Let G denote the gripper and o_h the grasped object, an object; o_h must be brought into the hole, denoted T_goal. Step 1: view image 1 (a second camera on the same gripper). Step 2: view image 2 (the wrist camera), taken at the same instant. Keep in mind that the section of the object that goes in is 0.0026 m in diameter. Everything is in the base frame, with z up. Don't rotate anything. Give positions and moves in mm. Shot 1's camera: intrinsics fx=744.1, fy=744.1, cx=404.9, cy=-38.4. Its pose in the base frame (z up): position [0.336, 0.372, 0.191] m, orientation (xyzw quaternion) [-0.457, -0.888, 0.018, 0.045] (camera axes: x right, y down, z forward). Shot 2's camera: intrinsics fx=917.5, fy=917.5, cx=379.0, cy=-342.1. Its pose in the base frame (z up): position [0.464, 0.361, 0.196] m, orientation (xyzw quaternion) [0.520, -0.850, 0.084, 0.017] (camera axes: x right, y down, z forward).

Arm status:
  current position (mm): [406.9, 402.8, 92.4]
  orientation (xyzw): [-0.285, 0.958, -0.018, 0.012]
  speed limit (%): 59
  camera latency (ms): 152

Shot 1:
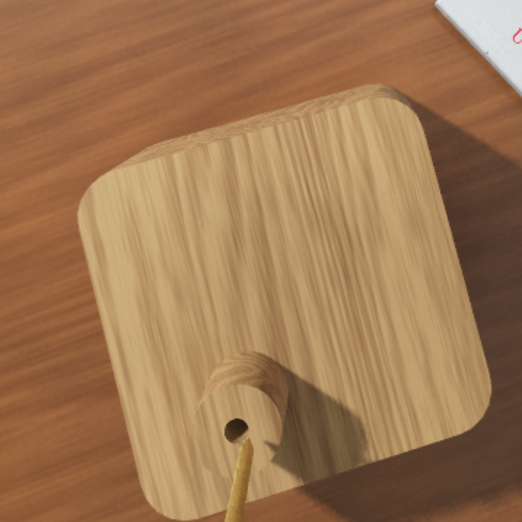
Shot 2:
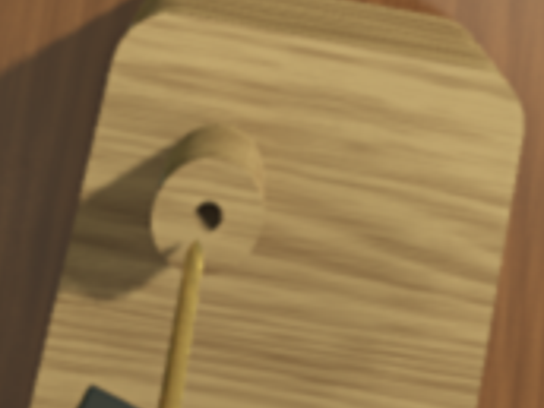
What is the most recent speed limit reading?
59%
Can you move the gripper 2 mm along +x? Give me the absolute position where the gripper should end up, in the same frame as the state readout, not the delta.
[408.9, 402.8, 92.4]
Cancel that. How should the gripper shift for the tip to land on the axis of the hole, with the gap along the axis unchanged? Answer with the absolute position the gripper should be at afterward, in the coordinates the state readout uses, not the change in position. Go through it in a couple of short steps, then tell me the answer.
Now at [406.9, 402.8, 92.4]
Move by [1.3, -2.2, 0.0]
x: 406.9 + 1.3 = 408.2
y: 402.8 - 2.2 = 400.6
z: 92.4 + 0.0 = 92.4
Answer: [408.2, 400.6, 92.4]
